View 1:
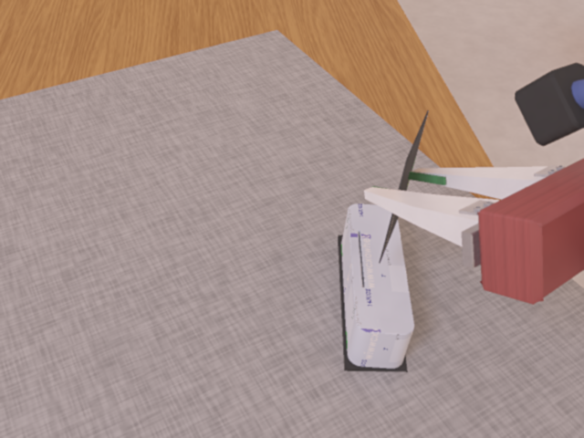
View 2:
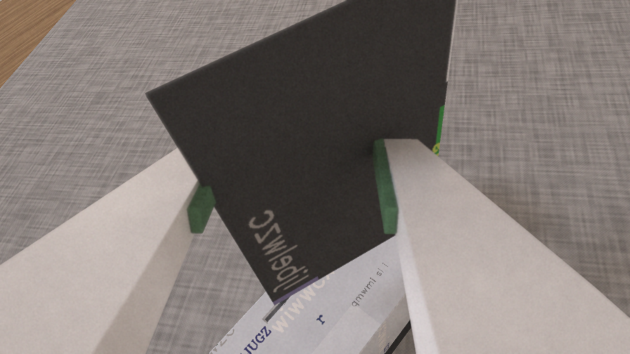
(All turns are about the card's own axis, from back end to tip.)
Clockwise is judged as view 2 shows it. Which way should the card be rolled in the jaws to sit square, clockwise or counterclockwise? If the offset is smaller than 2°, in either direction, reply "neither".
Clockwise
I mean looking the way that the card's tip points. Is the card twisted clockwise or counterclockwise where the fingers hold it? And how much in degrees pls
Counterclockwise, 30.0°
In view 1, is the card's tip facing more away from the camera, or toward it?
Away
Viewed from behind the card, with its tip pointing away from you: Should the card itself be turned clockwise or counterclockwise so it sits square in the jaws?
Clockwise
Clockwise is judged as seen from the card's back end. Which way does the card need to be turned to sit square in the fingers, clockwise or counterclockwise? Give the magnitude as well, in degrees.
Clockwise, 30.0°
